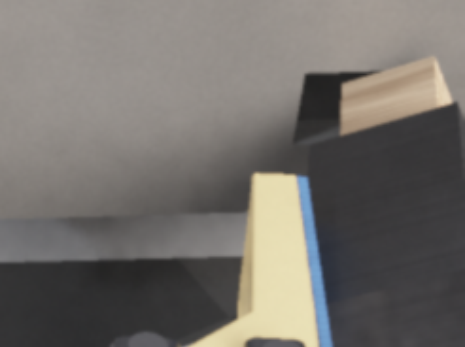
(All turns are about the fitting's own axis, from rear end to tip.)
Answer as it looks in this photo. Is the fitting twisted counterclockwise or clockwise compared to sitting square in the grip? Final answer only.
counterclockwise

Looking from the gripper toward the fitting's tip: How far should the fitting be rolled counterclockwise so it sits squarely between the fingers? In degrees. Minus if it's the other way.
-26

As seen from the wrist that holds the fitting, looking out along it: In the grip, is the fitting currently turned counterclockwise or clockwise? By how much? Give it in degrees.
counterclockwise, 26°

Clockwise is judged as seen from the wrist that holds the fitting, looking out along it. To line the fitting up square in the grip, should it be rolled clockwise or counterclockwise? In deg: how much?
clockwise, 26°
